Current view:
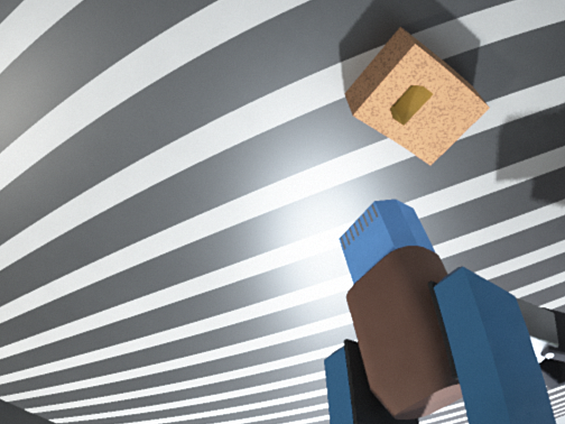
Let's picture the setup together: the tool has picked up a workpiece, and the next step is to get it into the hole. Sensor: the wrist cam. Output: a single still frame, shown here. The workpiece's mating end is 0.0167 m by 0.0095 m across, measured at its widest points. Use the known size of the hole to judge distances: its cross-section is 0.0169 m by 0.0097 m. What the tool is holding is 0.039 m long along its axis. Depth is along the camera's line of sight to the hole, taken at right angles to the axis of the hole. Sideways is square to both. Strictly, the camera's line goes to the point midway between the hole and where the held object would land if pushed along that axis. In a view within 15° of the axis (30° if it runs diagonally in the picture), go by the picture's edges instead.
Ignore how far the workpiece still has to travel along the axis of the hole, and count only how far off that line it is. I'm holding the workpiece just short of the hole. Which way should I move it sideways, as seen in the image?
Right.
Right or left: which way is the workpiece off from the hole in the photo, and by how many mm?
Left, 22 mm
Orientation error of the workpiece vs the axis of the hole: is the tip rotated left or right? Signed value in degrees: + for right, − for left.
-5
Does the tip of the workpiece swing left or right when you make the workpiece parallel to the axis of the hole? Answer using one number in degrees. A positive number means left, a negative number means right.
-5
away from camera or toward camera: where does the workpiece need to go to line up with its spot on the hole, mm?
away from camera, 25 mm
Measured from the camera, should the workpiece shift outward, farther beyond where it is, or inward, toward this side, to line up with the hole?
Outward
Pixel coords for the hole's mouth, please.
[409, 103]
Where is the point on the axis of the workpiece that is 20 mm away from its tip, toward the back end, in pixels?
[402, 306]
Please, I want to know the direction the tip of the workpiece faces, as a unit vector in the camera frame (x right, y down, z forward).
[-0.10, -0.77, 0.63]
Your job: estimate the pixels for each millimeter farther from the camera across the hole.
2.3
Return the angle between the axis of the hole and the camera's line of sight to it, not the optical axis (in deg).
36
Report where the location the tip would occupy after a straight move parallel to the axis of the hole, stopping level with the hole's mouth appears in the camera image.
[324, 73]
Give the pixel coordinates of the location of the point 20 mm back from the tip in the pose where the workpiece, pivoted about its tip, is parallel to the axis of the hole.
[392, 308]
